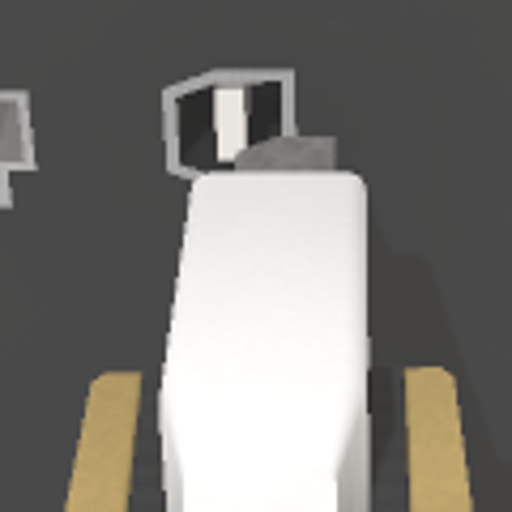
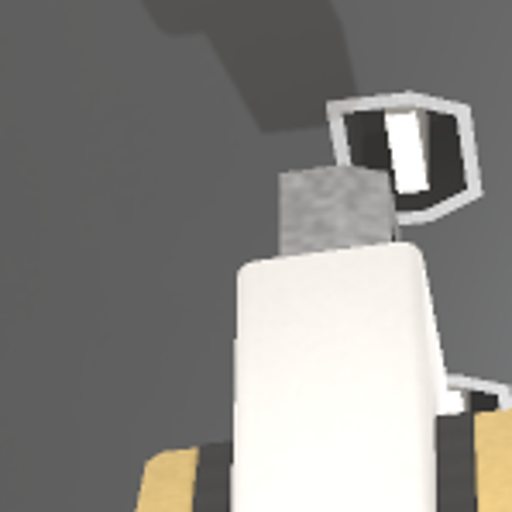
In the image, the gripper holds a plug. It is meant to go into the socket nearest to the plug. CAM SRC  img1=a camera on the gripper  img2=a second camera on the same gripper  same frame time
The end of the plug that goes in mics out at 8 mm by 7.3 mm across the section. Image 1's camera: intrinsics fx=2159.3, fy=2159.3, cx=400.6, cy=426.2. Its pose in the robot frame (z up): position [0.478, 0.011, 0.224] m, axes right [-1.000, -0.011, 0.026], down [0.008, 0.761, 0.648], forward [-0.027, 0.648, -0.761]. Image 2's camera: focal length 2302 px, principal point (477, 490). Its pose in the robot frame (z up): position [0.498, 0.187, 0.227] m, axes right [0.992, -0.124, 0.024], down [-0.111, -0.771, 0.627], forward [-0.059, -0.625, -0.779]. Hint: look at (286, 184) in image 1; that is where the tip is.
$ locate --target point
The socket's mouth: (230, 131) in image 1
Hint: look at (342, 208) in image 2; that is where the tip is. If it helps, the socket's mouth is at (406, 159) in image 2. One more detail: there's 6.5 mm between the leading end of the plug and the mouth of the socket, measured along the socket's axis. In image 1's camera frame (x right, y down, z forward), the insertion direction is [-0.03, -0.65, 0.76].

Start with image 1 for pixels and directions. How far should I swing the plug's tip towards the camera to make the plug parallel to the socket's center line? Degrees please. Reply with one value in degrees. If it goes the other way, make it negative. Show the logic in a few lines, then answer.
If it were straight, the plug would be seen about 34° from end-on
It's seen about 26° from end-on
Its back end leans 34 - 26 = 8° closer to the camera, so its tip points farther from the camera
Answer: 8
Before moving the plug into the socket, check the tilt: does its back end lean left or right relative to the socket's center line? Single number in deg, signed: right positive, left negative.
-1
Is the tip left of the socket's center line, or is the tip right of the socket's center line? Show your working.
Tip at (286, 184), socket at (230, 131)
Gap along the axis ≈ 6.5 mm
Pushed straight in, it lands at (288, 137)
Its miss has a component of 58.1 px right
Scale that way ≈ 13.02 px/mm
Offset = 58.1 / 13.02 = 4.5 mm
Answer: Right
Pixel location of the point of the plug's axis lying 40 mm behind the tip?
(266, 483)
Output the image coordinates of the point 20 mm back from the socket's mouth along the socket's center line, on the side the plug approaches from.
(220, 286)
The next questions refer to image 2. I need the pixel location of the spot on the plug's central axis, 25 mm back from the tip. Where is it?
(348, 468)
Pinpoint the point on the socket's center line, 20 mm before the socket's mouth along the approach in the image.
(406, 318)
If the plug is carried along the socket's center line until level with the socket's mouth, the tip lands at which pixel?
(344, 159)
